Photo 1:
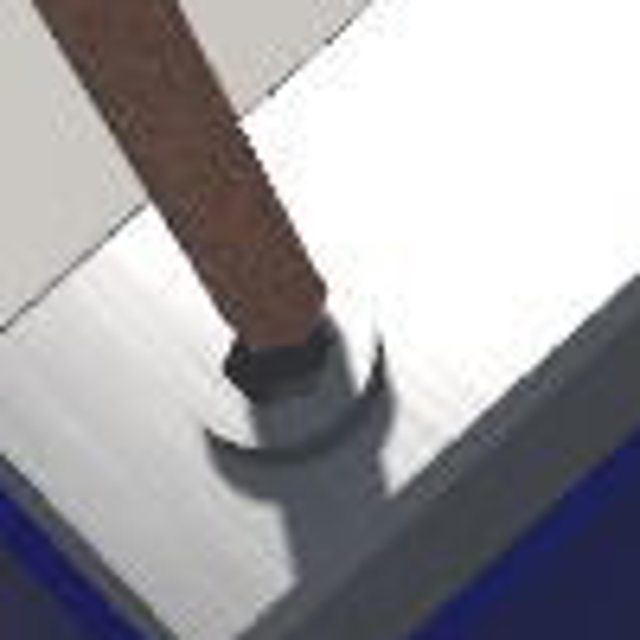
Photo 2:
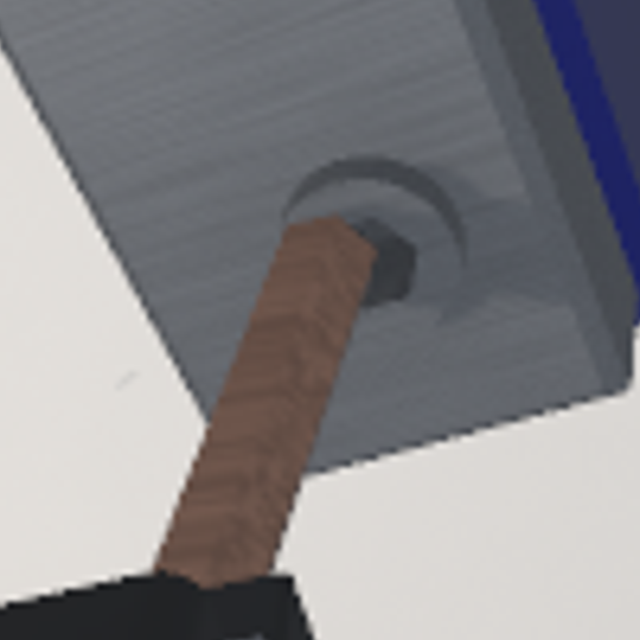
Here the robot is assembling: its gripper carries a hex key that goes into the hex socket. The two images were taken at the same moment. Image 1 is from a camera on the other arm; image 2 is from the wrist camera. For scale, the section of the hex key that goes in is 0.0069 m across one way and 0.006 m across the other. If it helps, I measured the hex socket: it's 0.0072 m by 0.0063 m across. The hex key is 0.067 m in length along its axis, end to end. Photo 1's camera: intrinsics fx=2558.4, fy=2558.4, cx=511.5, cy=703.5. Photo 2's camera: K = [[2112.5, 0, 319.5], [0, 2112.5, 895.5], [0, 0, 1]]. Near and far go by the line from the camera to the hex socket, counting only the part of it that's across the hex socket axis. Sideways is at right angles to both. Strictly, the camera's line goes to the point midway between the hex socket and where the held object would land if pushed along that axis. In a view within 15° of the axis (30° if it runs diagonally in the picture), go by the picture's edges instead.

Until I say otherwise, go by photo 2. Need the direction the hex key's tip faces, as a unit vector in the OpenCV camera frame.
[0.20, -0.75, 0.63]
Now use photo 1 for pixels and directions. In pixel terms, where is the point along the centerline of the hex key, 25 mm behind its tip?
(134, 54)
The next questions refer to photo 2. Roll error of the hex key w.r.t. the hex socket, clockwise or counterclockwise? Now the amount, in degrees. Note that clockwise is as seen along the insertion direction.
Clockwise, 5 degrees
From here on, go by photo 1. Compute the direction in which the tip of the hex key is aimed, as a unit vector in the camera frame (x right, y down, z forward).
[0.22, 0.39, 0.89]
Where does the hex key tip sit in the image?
(277, 308)
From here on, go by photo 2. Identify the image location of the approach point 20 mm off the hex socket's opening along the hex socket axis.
(324, 451)
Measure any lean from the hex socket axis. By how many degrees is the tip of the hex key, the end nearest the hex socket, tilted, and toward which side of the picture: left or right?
4° to the right
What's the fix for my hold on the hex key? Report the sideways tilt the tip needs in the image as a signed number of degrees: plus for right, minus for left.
-4°
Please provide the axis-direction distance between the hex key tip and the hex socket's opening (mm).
1 mm
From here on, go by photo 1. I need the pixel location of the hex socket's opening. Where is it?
(276, 356)
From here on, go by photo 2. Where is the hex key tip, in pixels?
(327, 256)
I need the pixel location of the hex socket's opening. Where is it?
(367, 264)
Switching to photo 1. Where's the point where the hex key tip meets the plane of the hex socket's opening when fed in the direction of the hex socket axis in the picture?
(282, 317)
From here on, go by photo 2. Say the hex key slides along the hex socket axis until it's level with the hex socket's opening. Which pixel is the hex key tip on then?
(330, 247)
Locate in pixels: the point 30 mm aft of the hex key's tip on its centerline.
(219, 553)
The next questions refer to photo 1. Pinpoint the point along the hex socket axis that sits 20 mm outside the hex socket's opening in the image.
(174, 183)
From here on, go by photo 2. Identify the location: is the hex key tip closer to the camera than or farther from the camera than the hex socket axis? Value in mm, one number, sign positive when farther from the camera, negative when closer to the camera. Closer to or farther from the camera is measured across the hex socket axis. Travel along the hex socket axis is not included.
-1
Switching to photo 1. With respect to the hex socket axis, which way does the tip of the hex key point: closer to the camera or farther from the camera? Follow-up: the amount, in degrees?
Closer, 4 degrees
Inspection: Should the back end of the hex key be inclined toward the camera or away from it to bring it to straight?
The back end should be inclined 4° toward the camera.
